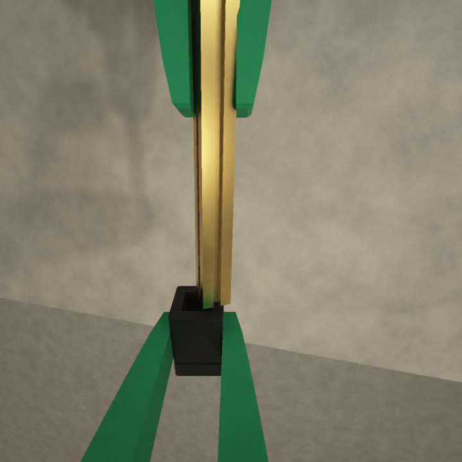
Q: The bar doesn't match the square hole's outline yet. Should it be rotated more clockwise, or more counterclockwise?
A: It should be rotated more clockwise.
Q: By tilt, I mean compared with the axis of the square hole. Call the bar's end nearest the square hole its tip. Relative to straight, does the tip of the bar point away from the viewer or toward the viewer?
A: toward
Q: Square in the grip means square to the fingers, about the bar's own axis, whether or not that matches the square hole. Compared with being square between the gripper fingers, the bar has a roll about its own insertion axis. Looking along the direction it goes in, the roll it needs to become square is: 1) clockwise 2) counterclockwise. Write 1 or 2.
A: 1
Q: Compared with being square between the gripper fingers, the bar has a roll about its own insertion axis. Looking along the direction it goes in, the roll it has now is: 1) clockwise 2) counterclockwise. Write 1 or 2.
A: 2
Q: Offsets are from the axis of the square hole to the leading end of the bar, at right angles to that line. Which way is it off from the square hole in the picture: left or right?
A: Right
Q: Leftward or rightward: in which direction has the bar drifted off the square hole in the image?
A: Rightward
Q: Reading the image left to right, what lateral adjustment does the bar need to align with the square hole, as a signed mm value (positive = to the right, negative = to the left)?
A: -5.5 mm
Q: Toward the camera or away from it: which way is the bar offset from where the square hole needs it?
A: Toward
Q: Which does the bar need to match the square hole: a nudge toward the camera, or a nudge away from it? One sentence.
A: It needs a nudge away from the camera.
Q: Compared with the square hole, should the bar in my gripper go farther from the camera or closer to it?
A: It should go farther from the camera.
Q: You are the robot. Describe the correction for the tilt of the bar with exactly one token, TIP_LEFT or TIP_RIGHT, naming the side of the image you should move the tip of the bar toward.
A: TIP_RIGHT
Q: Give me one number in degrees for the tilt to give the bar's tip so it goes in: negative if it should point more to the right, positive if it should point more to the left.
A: -2°
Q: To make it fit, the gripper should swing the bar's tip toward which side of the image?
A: Right
